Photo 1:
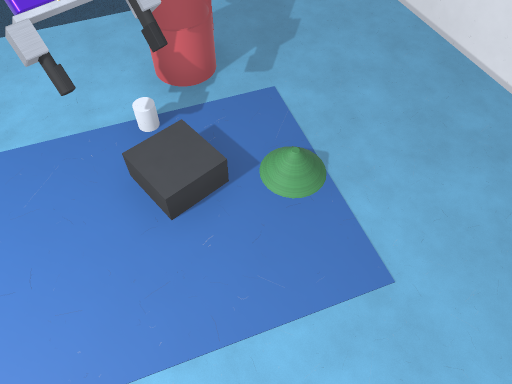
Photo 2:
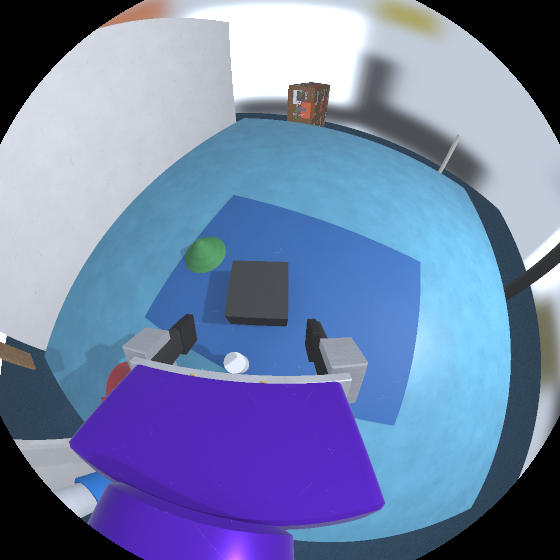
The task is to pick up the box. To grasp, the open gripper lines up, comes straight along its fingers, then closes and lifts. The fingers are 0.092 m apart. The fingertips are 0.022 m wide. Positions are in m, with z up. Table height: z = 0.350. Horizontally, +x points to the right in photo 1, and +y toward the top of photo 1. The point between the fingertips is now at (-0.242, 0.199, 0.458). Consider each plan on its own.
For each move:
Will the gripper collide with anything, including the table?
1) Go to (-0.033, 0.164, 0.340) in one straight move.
Yes.
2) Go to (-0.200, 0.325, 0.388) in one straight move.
Yes.
